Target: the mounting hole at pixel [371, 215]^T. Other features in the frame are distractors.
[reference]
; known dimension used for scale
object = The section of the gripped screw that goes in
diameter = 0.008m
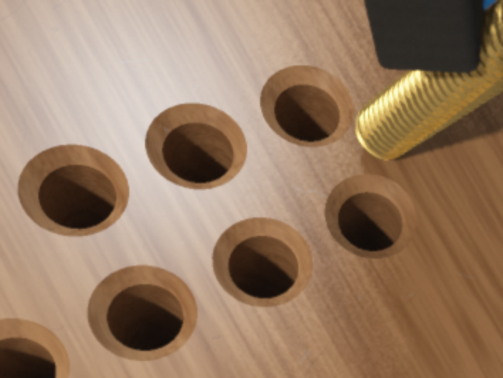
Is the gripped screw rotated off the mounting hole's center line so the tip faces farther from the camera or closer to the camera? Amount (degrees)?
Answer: farther, 6.5 degrees
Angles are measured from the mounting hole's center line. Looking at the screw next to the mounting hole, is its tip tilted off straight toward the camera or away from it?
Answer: Its tip is tilted off away from the camera.
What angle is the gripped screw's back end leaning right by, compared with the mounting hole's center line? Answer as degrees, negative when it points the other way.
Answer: 20.9
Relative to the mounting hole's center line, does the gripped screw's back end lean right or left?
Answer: right
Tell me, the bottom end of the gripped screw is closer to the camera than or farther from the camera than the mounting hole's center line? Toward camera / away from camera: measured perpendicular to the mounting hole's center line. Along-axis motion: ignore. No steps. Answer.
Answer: farther
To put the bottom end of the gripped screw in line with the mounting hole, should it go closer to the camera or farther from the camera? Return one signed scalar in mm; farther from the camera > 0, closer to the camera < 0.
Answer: -11
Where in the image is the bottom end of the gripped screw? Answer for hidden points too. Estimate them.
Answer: [380, 131]
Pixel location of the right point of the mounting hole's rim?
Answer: [403, 223]
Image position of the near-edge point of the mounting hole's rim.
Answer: [366, 245]
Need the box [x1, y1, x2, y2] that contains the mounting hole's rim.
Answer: [338, 186, 403, 246]
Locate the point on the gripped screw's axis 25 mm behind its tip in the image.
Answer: [477, 63]
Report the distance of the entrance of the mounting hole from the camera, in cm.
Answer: 12.1 cm
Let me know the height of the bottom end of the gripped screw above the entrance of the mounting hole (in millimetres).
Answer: 3 mm
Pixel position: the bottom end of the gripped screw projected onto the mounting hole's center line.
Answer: [373, 206]
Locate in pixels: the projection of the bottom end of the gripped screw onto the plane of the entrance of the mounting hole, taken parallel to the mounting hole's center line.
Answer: [378, 143]
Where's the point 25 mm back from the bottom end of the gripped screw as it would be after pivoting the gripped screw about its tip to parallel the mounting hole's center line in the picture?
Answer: [403, 9]
